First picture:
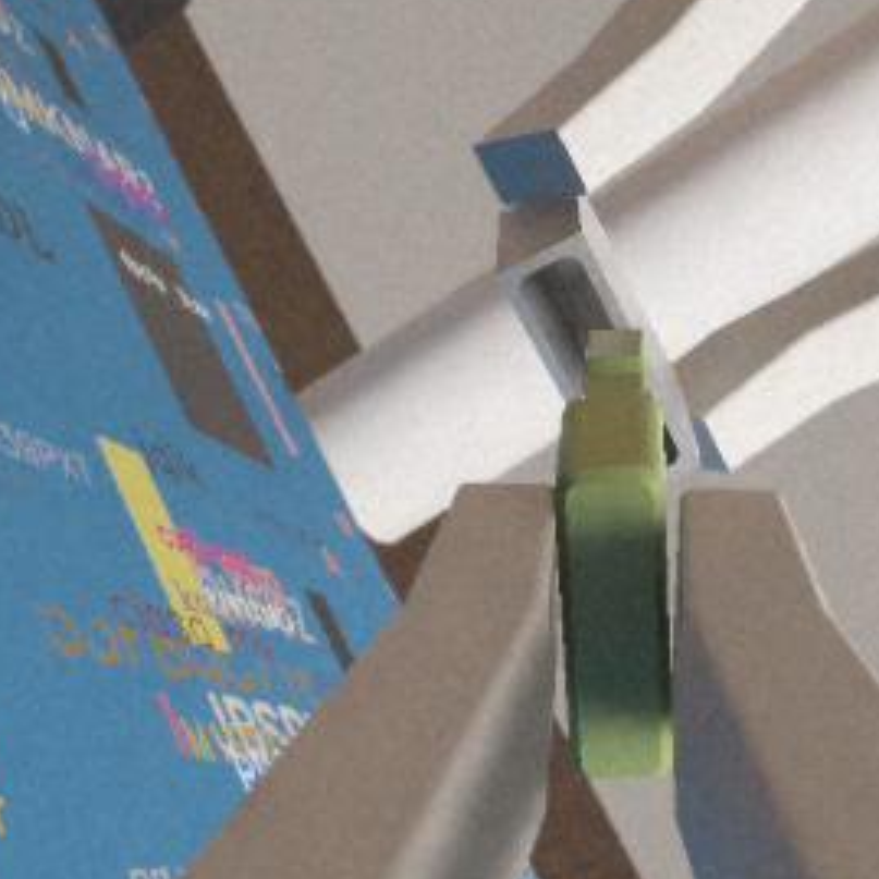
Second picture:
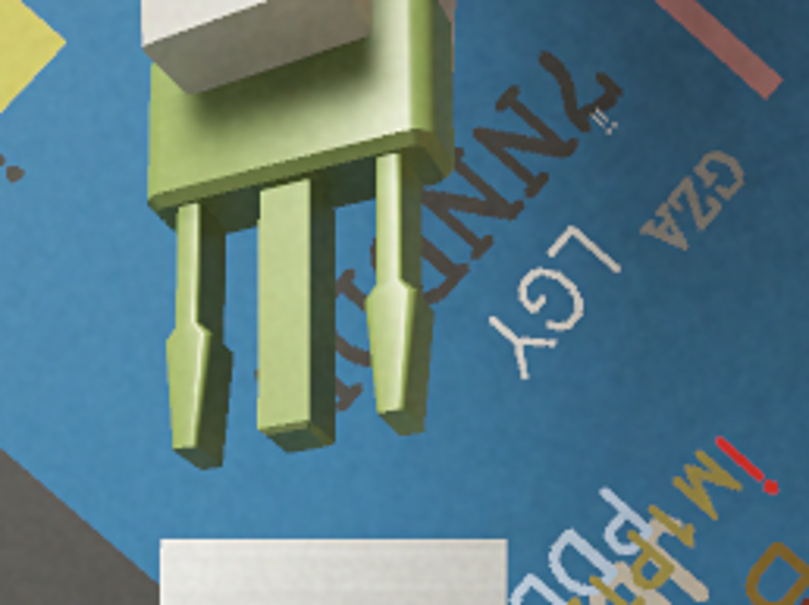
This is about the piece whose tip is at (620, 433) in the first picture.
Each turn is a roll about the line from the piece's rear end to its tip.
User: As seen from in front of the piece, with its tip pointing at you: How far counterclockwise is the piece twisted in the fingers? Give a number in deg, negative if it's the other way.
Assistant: -4
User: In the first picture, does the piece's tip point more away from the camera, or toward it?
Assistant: Away
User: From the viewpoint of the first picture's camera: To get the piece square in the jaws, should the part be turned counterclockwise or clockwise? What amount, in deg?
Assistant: 4 degrees clockwise
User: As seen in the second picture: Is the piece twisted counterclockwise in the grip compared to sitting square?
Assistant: No
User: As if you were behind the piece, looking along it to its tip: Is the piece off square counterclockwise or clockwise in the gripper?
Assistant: Counterclockwise
